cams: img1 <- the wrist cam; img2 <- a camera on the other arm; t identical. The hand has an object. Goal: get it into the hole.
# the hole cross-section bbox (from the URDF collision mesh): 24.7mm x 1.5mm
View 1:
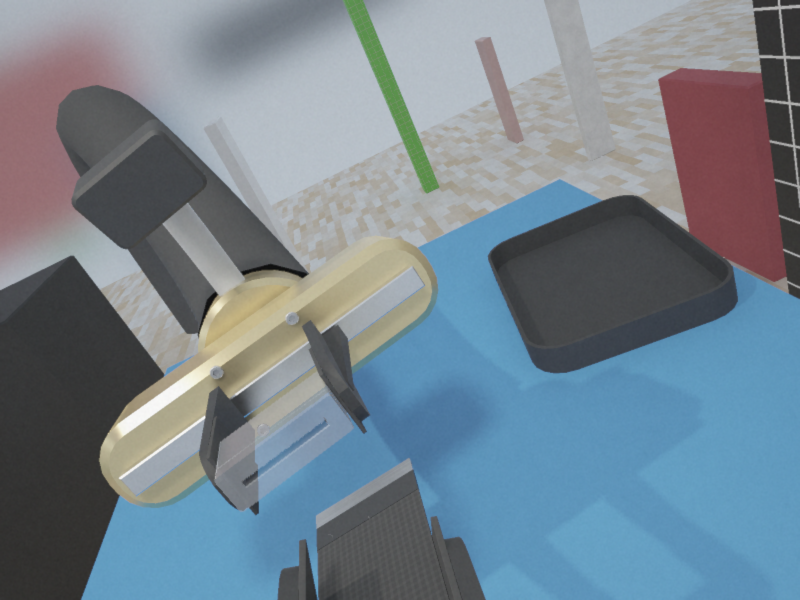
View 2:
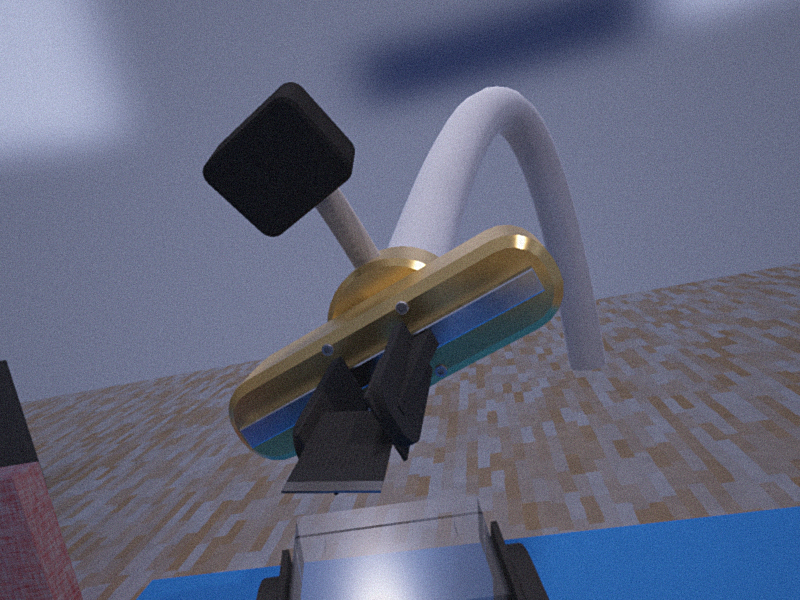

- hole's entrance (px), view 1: [285, 453]
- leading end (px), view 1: [363, 487]
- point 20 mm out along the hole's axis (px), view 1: [291, 491]
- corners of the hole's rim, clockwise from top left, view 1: [242, 482], [324, 420], [328, 425], [245, 486]
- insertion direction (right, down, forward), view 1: [-0.23, -0.14, 0.96]
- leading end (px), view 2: [330, 492]
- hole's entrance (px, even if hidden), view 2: [389, 528]
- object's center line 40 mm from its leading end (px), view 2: [359, 417]
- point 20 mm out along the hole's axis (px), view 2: [382, 465]
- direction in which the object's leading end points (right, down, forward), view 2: [-0.12, 0.24, -0.96]
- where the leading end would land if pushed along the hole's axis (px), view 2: [328, 569]
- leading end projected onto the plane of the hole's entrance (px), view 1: [345, 445]
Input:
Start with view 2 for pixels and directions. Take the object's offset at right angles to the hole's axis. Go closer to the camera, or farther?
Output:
Closer.
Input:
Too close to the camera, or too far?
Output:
Too far.
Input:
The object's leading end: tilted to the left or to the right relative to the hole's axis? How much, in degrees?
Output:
left, 12°
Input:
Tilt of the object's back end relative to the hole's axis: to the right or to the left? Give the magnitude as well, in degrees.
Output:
right, 12°
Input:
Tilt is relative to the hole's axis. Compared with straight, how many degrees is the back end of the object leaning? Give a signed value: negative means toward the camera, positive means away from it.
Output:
+6°
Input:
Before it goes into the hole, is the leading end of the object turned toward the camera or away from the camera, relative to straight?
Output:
toward
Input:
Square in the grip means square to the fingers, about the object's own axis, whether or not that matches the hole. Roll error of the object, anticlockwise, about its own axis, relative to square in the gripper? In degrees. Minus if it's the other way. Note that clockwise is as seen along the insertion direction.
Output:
27
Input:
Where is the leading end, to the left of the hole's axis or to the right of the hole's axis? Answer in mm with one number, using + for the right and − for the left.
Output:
-12.1
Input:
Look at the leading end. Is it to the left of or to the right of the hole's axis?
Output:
left
